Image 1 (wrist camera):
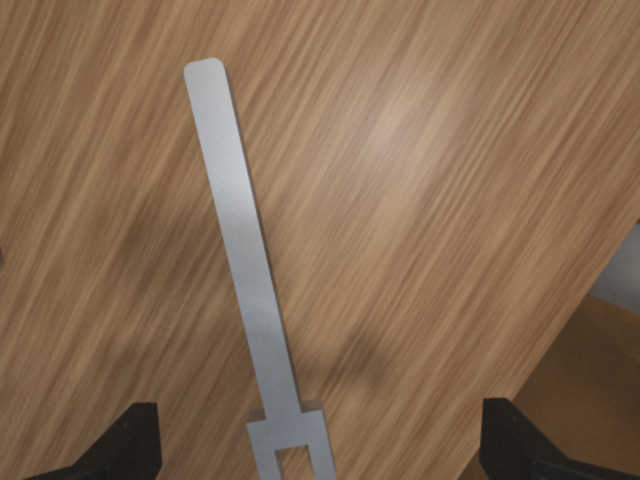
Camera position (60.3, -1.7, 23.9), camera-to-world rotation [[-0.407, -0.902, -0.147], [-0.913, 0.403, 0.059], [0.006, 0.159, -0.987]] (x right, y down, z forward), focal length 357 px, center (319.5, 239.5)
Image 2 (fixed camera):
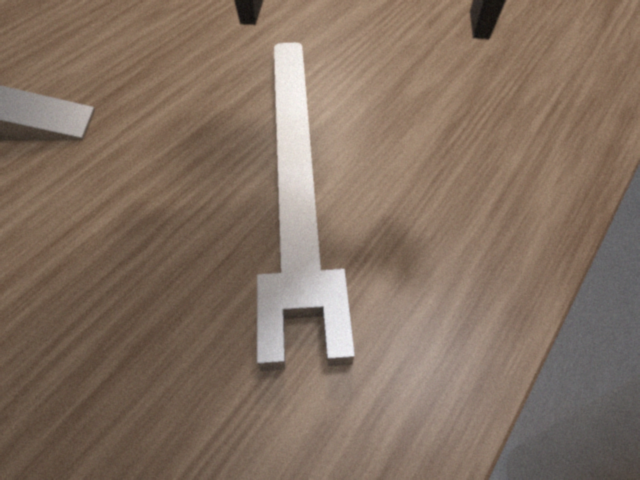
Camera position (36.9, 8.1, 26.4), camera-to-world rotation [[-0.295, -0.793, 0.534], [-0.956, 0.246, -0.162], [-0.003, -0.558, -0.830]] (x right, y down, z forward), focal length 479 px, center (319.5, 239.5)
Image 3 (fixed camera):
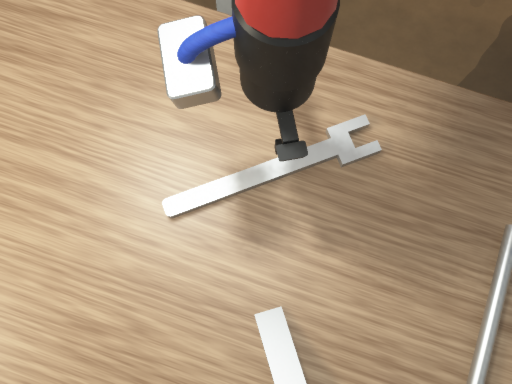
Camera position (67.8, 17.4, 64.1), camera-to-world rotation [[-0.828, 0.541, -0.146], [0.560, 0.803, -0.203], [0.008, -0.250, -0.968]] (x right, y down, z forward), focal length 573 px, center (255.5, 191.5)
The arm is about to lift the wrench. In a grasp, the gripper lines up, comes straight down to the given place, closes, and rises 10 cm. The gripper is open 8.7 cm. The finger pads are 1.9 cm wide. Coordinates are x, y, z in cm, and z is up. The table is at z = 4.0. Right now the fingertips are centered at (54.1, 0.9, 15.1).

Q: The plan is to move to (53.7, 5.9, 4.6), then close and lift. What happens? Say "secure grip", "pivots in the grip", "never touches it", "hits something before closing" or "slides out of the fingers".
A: secure grip

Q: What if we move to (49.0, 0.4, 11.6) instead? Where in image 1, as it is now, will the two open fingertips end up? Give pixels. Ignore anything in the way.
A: (275, 472) and (498, 469)

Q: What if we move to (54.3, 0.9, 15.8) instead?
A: (146, 447) and (490, 442)

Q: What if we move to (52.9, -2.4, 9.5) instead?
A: (301, 337) and (505, 335)

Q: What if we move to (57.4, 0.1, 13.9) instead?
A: (150, 301) and (449, 297)
